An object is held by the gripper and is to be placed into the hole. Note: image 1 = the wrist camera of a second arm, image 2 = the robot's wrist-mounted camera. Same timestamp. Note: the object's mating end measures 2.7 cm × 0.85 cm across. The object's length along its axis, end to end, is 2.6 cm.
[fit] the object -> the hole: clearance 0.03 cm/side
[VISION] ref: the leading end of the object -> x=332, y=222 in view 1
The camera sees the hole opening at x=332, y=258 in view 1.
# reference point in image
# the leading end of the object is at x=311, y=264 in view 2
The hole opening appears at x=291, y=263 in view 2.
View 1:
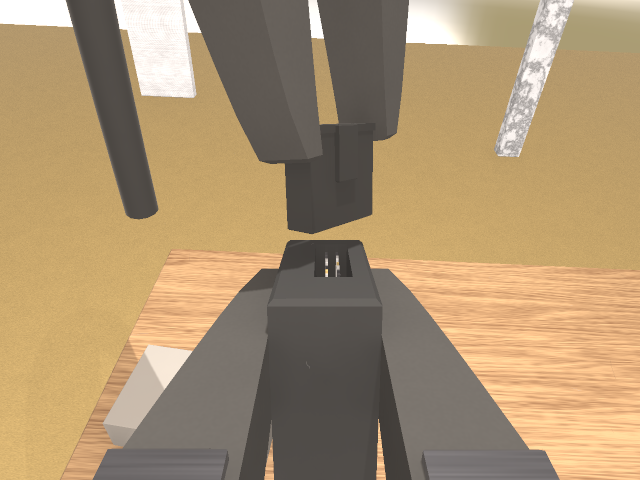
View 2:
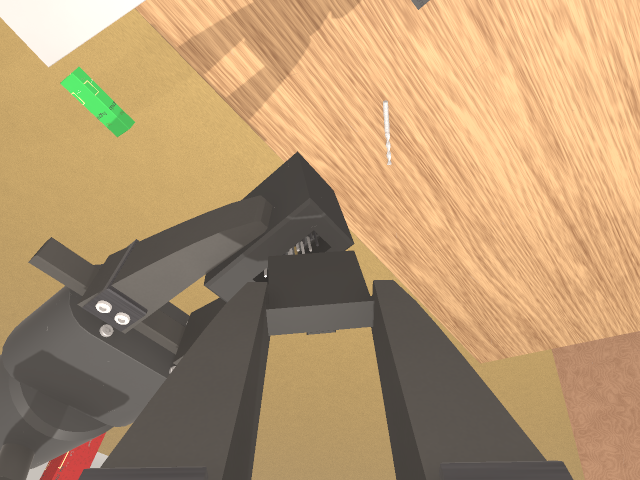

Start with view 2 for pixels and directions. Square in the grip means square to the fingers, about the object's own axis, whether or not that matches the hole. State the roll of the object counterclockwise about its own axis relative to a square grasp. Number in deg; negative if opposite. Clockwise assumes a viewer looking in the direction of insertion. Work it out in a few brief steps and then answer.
Across its leading end, its midline runs from x=268, y=267 to x=353, y=261
Square in the fingers, that would run from x=268, y=267 to x=353, y=260
So it's rolled about 0°
Answer: 0

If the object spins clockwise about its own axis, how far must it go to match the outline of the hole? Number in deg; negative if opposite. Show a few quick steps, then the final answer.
Across its leading end, its midline runs from x=268, y=267 to x=353, y=261
Matched to the hole, that would run from x=280, y=288 to x=344, y=238
So it's rolled about 39° clockwise
Answer: -39

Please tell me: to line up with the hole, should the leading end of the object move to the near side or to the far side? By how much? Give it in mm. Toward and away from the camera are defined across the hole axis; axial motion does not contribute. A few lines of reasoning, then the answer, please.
View 2: leading end at x=311, y=264, hole at x=291, y=263
View 1: leading end at x=332, y=222, hole at x=332, y=258
Let g be the gap along the axis, d the offset away from view 2's camera, and s the offset to the right in view 2
s ≈ 6.5 mm
In view 2 it looks 1.1 mm out along the axis: 0.56 g + 0.83 d - 0.03 s = 1.1
In view 1 it looks 10.2 mm out along the axis: 0.95 g - 0.16 d + 0.26 s = 10.2
Solving: g = 8.3 mm, d = -4.0 mm
Answer: far side, 4.0 mm

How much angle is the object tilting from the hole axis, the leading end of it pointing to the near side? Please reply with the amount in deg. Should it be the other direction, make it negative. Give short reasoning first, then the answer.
If it were straight, the object would be seen about 34° from end-on
It's seen about 34° from end-on
Its rear end leans 34 - 34 = 0°
Answer: 0
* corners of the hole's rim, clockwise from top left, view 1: x=316, y=244, x=346, y=244, x=352, y=277, x=313, y=277
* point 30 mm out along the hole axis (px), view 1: x=332, y=142
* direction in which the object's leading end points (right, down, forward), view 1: [0.02, 0.96, 0.27]
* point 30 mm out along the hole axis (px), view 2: x=299, y=323
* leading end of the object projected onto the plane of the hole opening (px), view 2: x=308, y=250
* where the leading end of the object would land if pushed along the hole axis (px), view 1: x=332, y=250

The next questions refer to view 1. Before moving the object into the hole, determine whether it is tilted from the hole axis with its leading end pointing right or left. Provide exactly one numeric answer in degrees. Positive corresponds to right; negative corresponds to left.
1

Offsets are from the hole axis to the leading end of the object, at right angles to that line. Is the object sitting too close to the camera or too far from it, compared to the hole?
Too far
